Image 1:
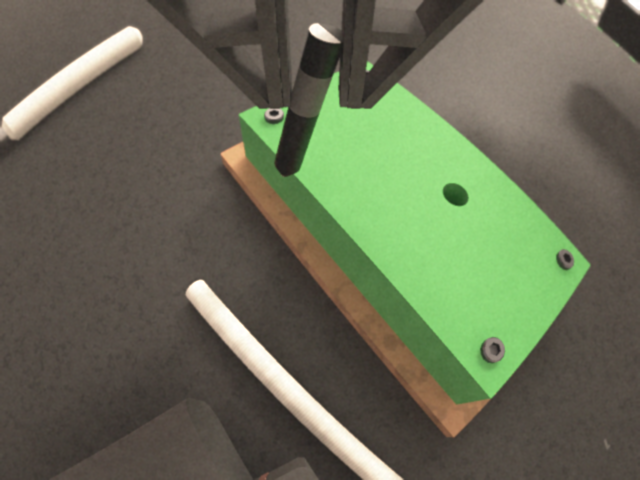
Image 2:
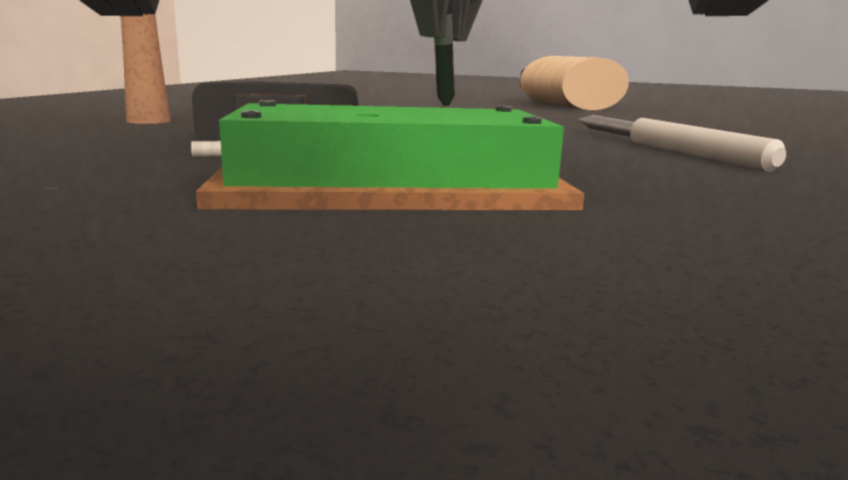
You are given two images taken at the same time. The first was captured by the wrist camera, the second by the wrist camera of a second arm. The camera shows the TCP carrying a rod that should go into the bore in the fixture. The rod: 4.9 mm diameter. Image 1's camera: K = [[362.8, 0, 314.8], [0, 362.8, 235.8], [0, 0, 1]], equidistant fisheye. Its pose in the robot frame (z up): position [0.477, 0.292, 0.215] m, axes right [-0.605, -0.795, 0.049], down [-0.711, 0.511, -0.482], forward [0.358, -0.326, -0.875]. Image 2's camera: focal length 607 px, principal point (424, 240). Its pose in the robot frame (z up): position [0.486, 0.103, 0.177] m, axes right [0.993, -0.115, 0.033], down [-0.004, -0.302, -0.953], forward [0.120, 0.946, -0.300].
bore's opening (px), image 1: (455, 194)
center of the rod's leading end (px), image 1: (284, 174)
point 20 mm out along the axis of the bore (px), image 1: (499, 119)
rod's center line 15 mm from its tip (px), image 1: (302, 114)
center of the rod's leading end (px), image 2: (446, 106)
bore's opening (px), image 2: (367, 115)
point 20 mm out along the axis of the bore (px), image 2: (368, 22)
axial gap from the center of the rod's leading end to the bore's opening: 0.3 mm
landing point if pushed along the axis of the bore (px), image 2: (446, 107)
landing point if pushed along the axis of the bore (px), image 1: (284, 175)

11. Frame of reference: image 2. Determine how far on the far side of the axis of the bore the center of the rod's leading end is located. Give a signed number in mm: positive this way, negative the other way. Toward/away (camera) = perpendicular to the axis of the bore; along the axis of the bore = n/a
26.3

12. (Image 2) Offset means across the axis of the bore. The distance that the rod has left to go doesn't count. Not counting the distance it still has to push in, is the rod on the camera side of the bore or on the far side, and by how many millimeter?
On the far side, 26.3 mm.

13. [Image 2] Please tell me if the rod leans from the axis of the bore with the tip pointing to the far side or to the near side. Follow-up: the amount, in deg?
10.0° to the far side

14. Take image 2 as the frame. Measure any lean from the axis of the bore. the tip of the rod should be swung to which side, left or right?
left

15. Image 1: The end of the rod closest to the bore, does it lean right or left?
It leans left.

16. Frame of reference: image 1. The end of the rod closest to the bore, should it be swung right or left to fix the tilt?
It should be swung right.
